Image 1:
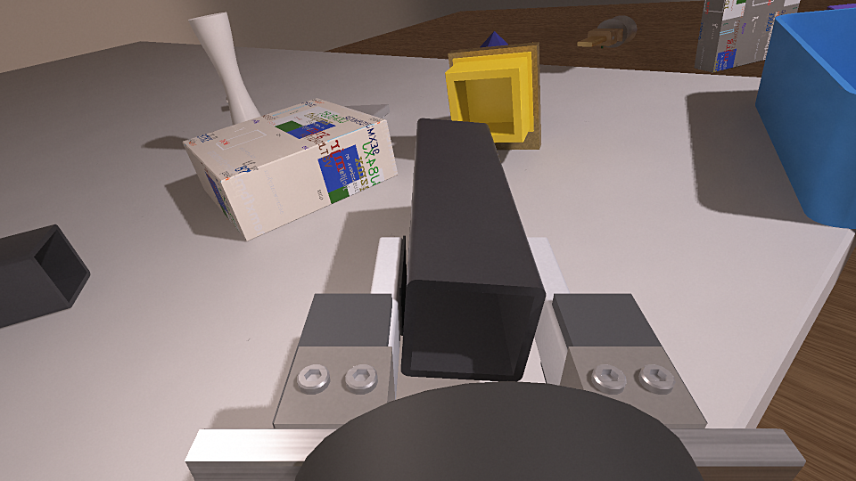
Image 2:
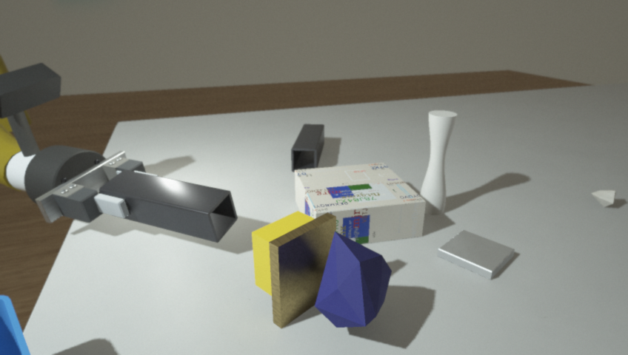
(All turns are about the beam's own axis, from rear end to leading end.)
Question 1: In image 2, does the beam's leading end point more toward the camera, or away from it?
toward
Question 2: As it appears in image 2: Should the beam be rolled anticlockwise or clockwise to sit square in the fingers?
clockwise
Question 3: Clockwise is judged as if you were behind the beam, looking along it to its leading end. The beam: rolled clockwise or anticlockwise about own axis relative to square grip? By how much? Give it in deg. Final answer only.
5 degrees clockwise
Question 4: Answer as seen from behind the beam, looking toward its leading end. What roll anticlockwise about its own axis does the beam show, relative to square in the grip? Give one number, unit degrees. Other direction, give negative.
-5
